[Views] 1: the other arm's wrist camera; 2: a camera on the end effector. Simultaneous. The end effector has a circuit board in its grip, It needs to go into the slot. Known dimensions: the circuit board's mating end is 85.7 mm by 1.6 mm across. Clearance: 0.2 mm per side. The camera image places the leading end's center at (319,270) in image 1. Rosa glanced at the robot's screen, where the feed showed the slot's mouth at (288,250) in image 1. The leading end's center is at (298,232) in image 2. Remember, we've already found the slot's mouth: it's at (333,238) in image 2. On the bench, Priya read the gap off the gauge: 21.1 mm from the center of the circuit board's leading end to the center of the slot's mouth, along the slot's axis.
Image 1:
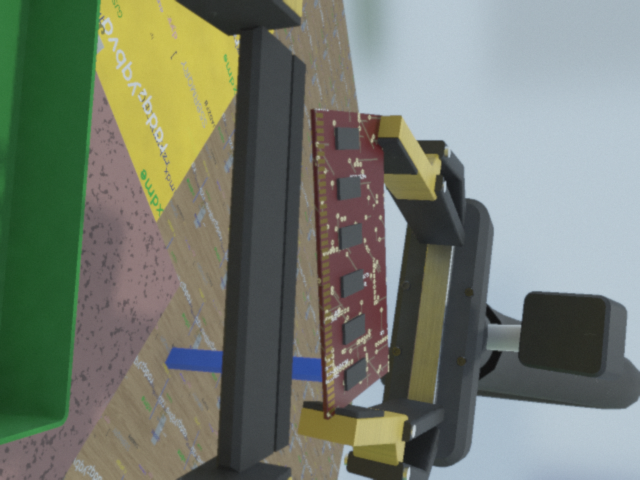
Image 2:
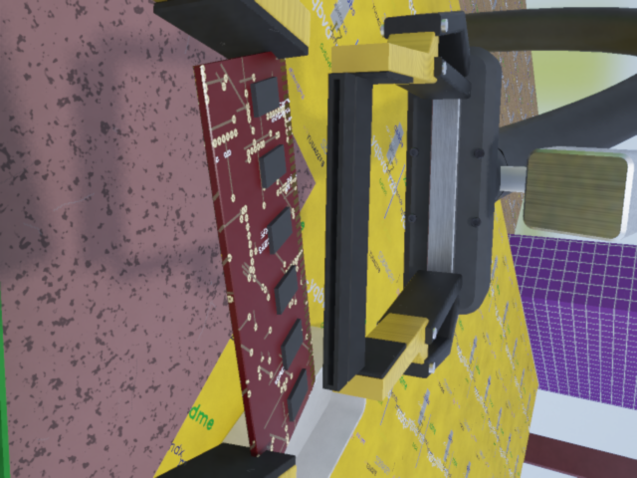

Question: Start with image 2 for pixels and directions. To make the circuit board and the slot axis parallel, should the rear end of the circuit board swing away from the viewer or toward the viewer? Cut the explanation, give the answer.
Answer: away
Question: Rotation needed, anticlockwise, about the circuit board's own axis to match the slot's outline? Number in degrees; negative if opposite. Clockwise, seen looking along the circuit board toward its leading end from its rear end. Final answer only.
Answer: -1
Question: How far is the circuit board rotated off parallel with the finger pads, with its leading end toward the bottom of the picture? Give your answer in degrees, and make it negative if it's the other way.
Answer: -23
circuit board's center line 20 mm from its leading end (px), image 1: (353,257)
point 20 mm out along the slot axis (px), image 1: (320,255)
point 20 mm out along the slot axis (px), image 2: (302,248)
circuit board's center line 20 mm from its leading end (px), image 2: (272,265)
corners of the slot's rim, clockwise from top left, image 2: (333,85), (339,85), (333,380), (327,379)
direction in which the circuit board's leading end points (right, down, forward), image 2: [0.25, -0.36, 0.90]
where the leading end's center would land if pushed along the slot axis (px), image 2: (331,223)
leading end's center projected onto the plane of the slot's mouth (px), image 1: (285,267)
